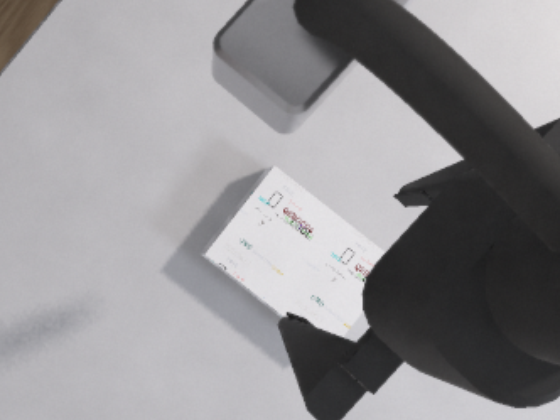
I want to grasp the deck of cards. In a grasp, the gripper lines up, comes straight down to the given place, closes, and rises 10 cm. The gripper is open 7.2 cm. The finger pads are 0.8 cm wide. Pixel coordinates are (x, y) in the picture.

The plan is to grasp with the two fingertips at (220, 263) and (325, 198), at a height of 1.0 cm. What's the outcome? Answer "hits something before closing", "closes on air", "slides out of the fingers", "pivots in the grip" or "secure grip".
hits something before closing
